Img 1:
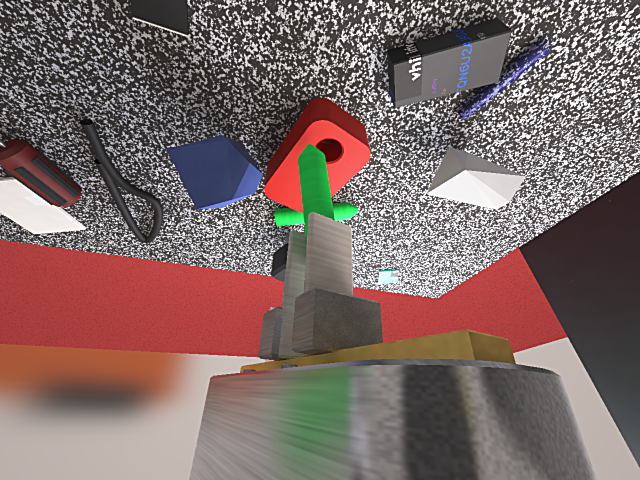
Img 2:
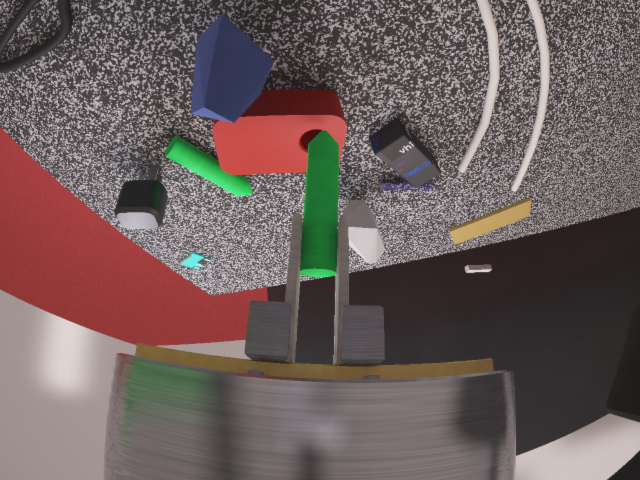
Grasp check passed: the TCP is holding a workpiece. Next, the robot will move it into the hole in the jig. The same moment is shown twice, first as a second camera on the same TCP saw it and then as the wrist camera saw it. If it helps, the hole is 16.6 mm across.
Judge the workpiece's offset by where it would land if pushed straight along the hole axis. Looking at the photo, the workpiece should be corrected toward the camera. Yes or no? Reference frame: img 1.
No
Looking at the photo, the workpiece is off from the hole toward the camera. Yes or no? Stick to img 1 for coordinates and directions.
Yes
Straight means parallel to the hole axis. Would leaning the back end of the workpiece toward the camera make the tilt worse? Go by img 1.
No
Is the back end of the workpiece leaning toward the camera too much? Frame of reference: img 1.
No
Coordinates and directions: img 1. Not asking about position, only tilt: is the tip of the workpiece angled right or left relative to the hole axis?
Left
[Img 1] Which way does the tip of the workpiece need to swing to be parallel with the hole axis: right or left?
Right
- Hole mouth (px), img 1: (328,151)
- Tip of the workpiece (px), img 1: (309,146)
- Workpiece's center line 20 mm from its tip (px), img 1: (313,176)
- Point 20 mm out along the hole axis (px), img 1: (330,173)
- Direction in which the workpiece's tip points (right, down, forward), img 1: [-0.12, -0.91, 0.40]
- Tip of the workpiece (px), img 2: (324,132)
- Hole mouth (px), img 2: (315,141)
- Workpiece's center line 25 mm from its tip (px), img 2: (322,175)
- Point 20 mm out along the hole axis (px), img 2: (319,168)
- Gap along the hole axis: 9.8 mm
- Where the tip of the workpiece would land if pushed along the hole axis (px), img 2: (322,120)
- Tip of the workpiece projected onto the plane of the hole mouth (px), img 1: (309,135)
